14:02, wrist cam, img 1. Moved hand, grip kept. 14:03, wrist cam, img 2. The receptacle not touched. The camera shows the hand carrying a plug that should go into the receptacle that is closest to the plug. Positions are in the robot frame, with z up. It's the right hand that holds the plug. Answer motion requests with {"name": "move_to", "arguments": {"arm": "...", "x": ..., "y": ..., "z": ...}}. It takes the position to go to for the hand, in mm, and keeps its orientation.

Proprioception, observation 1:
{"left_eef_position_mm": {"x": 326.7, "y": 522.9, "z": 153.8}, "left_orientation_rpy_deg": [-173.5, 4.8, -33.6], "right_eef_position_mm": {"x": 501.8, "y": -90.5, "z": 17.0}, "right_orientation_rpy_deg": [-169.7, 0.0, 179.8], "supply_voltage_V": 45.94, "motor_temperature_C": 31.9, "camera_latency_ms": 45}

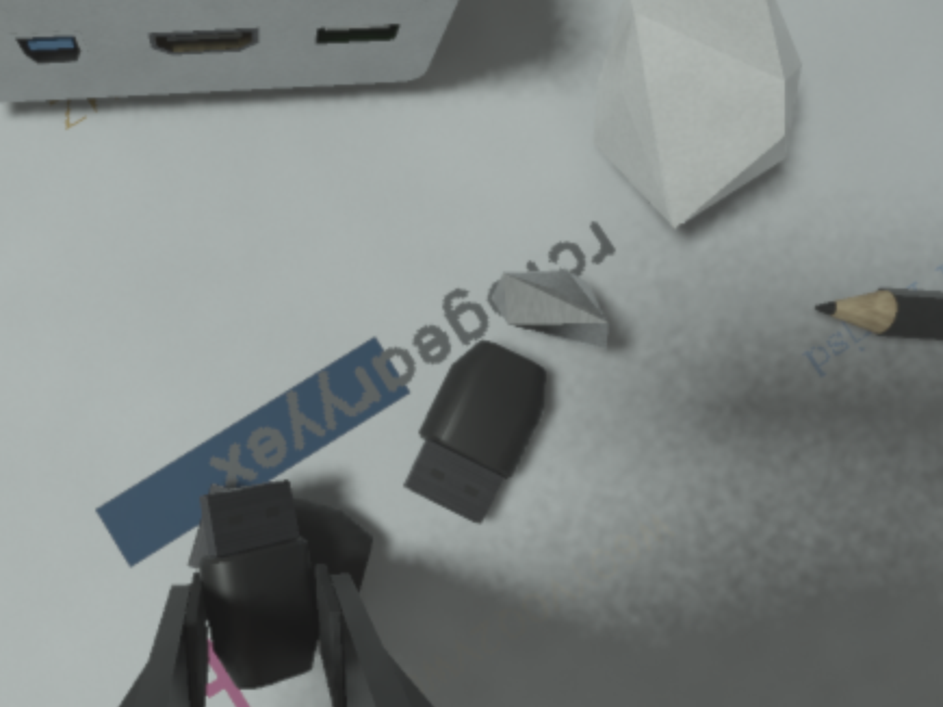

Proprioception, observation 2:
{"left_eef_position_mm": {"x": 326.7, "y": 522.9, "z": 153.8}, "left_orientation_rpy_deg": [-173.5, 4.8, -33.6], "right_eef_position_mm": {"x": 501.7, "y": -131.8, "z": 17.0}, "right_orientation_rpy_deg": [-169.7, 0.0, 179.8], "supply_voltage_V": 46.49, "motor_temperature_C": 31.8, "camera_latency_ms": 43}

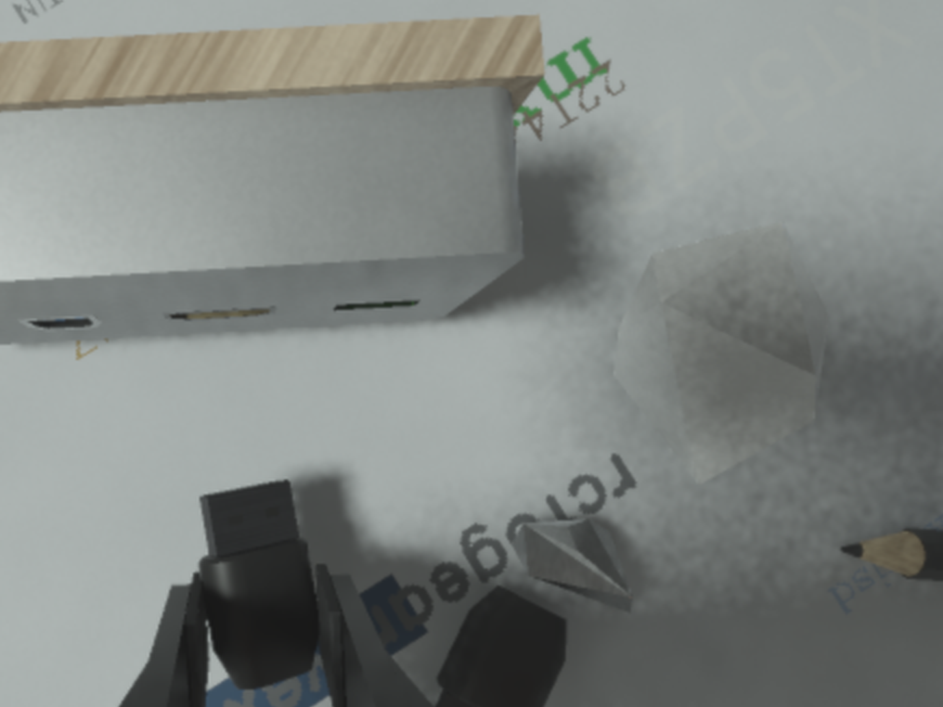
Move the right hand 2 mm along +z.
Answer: {"name": "move_to", "arguments": {"arm": "right", "x": 501.7, "y": -131.8, "z": 19.0}}

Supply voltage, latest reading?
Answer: 46.49 V
